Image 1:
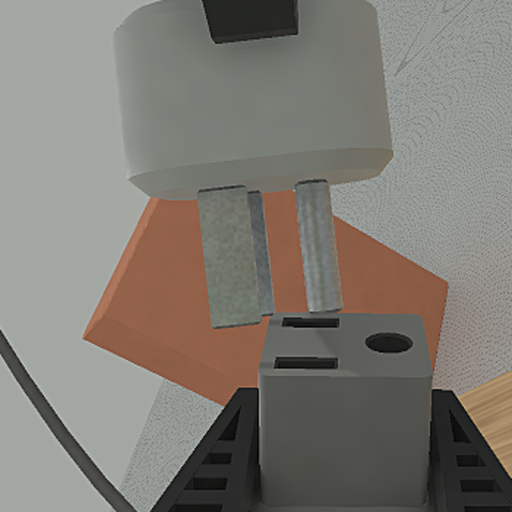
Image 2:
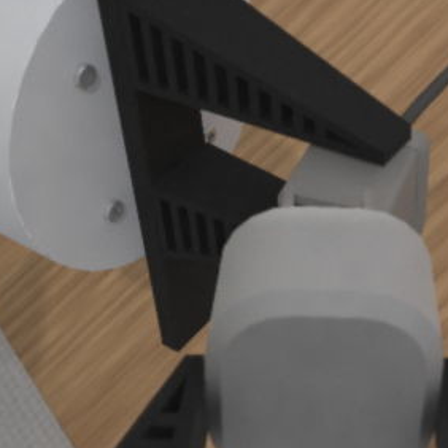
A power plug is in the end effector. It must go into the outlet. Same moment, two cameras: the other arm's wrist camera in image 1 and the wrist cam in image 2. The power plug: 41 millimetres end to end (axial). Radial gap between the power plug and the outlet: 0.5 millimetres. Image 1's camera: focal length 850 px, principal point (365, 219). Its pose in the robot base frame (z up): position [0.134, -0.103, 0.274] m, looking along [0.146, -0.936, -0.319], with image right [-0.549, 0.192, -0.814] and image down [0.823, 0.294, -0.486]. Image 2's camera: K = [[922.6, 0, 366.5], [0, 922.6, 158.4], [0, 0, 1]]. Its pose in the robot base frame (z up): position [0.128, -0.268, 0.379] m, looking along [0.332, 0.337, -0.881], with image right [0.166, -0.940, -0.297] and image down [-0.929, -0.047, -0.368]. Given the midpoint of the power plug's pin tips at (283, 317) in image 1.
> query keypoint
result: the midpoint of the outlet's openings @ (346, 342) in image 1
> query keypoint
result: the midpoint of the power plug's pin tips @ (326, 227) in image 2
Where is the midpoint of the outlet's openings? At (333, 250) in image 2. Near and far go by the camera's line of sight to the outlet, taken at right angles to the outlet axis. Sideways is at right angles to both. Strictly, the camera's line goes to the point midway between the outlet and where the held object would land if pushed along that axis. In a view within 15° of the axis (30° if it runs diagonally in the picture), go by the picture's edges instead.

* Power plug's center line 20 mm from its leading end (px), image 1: (266, 171)
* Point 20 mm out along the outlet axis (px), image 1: (348, 201)
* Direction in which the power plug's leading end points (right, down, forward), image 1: [0.11, 0.99, -0.03]
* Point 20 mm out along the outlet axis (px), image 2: (292, 332)
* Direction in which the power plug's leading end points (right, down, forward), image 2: [-0.03, -0.50, 0.86]
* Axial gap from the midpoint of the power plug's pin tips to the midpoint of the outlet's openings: 3.5 mm
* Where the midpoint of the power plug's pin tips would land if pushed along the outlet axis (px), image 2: (333, 214)
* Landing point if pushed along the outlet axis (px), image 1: (283, 340)
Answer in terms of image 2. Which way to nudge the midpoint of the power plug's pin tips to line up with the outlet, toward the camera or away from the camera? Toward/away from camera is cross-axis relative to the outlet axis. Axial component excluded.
Away
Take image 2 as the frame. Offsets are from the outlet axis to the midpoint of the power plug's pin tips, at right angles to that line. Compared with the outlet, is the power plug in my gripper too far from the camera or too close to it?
It's too close to the camera.
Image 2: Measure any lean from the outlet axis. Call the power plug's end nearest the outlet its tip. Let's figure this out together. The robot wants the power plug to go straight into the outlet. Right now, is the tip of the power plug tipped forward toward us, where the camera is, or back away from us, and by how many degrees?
Back away from us, 14 degrees.
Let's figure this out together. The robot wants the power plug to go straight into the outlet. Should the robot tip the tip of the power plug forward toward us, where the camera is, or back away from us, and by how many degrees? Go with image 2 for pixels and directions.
Forward toward us, 14 degrees.
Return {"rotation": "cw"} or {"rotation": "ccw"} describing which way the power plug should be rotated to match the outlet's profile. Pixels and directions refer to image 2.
{"rotation": "ccw"}
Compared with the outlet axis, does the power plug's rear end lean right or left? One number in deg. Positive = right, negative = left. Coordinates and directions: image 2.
15
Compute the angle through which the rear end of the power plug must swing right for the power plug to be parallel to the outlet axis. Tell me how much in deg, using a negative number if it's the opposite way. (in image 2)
-15
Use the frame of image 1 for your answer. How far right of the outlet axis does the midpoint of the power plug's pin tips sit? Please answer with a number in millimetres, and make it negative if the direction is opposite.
-8.6
